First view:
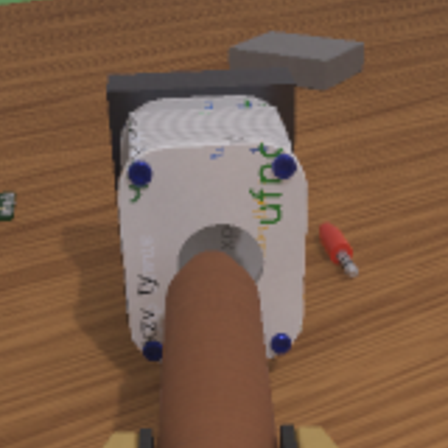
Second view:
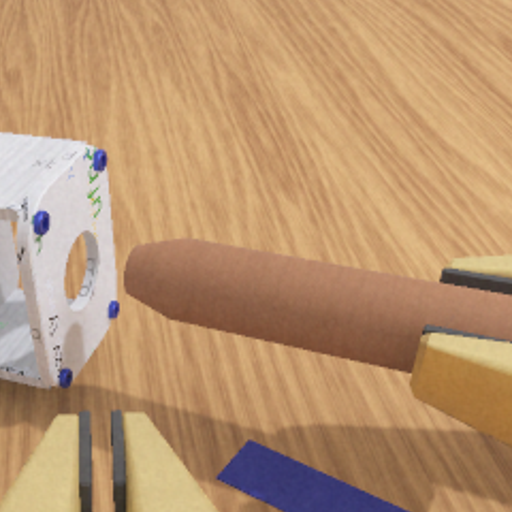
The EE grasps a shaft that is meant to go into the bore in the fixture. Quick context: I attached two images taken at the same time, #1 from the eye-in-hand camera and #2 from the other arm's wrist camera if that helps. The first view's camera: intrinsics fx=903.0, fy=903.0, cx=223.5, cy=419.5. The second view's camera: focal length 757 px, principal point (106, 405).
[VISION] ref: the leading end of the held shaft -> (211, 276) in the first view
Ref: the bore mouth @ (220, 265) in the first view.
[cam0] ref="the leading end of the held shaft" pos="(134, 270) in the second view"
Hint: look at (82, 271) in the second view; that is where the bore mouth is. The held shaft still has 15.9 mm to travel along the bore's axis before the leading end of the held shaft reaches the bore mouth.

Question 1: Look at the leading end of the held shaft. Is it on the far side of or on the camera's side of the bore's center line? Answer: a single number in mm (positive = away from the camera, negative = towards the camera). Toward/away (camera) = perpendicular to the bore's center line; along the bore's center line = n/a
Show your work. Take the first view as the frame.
The first view: tip at (211, 276), bore at (220, 265)
The second view: tip at (134, 270), bore at (82, 271)
Let g be the gap along the axis, d the offset away from the first view's camera, and s the offset to the right in the first view
s ≈ -2.3 mm
In the first view it looks 2.0 mm out along the axis: 0.43 g + 0.9 d + 0.01 s = 2.0
In the second view it looks 12.4 mm out along the axis: 0.91 g + 0.27 d + 0.3 s = 12.4
Solving: g = 16.0 mm, d = -5.4 mm
=> -5.4
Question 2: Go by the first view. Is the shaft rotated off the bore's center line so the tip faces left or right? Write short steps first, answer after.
Tip at (211, 276)
50 mm back along its center line: (216, 406)
If it were straight, that would be at (231, 406)
The difference has a component of 14.9 px left
At about 5.85 px/mm, that's 14.9 / 5.85 = 2.5 mm
Its back end leans asin(2.5 / 50) = 3° that way, so its tip points right
=> Right
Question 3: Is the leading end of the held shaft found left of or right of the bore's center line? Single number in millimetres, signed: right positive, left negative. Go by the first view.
-2.3
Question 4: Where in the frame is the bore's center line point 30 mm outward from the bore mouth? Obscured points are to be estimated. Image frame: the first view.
(231, 328)
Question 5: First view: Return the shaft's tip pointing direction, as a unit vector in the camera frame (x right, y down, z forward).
[-0.03, -0.58, 0.82]
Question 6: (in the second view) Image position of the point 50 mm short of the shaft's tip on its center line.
(344, 312)
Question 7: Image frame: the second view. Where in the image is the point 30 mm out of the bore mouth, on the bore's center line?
(194, 290)
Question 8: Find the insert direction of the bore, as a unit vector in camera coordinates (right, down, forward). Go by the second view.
[-0.91, -0.22, 0.35]
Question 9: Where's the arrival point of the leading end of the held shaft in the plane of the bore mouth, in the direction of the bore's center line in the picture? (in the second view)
(75, 260)
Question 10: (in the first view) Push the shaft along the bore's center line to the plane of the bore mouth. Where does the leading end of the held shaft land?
(207, 245)
